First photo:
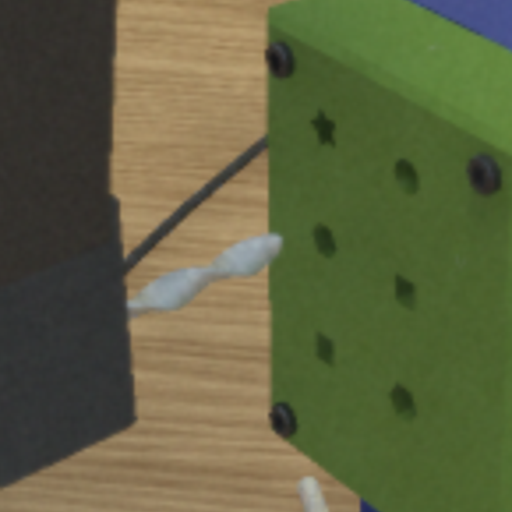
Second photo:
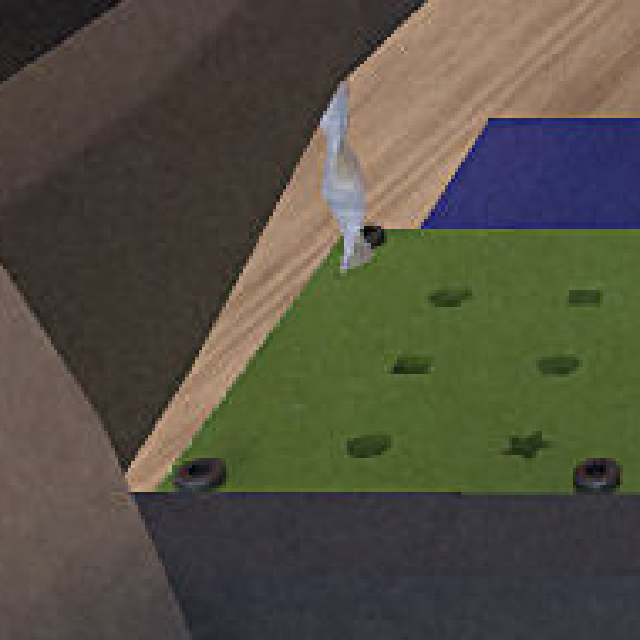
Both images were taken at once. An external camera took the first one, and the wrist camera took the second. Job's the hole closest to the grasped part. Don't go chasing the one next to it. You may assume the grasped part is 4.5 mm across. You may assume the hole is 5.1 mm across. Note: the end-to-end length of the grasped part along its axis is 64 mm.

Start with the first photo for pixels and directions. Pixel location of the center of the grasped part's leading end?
[273, 246]

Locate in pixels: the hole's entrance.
[406, 177]

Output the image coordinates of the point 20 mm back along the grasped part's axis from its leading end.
[140, 306]

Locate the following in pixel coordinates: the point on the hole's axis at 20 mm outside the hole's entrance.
[280, 226]

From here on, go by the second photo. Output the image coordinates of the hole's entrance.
[369, 444]

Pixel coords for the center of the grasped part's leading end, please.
[356, 262]

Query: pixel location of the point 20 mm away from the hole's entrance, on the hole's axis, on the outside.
[352, 282]

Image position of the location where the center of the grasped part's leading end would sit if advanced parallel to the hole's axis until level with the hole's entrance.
[374, 433]

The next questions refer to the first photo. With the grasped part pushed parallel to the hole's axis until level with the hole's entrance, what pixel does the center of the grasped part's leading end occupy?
[407, 193]

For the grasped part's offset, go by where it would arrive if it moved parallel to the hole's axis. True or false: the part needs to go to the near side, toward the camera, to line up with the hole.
True

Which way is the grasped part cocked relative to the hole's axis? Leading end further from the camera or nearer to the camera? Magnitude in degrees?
further, 2.8 degrees

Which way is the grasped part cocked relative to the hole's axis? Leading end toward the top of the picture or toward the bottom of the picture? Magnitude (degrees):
up, 1.9 degrees

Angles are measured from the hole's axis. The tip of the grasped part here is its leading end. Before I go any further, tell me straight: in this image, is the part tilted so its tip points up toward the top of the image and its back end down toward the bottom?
Yes

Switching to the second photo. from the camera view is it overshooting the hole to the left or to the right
to the right

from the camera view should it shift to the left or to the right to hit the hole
to the left
